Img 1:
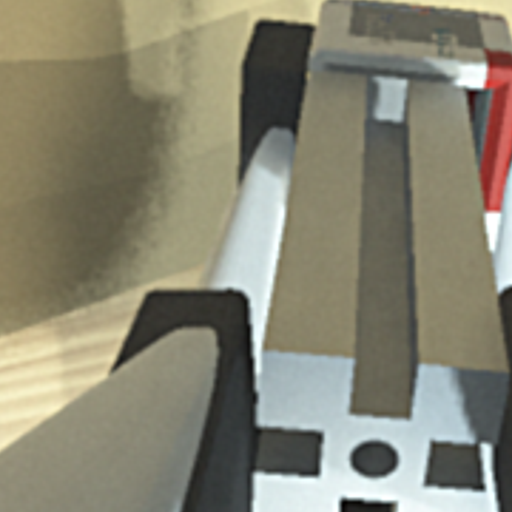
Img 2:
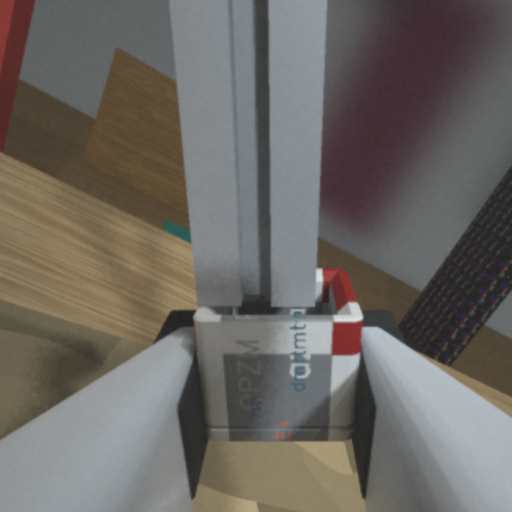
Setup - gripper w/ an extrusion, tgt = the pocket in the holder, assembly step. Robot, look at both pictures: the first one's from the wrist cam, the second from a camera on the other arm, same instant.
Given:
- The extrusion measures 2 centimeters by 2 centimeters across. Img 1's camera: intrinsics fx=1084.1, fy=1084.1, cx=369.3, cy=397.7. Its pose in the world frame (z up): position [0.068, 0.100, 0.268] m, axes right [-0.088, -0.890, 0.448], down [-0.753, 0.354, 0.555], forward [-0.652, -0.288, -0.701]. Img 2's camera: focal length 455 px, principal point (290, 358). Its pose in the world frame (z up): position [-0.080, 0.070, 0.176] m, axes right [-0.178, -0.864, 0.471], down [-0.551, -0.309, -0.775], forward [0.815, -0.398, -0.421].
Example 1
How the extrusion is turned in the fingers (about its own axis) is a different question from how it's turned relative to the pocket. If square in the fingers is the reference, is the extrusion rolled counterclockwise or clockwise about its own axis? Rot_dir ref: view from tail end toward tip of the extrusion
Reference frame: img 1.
clockwise
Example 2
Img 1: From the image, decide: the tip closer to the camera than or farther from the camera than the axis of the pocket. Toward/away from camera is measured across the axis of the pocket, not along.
closer
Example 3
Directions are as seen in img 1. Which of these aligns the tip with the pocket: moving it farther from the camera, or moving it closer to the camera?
farther
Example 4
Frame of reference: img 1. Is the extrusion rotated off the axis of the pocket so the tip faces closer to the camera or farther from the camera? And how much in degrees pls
0°
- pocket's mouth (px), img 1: (406, 160)
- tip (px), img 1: (379, 150)
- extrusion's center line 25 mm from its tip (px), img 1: (377, 236)
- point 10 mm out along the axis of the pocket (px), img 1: (406, 191)
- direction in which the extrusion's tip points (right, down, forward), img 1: [0.01, -0.58, 0.81]
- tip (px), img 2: (259, 286)
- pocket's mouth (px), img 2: (279, 290)
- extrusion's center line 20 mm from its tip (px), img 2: (257, 173)
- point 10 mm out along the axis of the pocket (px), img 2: (279, 236)
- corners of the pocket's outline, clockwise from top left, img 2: (230, 273), (330, 273), (340, 310), (216, 310)
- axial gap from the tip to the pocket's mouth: 0 mm
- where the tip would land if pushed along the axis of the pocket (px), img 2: (259, 288)
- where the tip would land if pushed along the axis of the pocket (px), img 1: (379, 149)
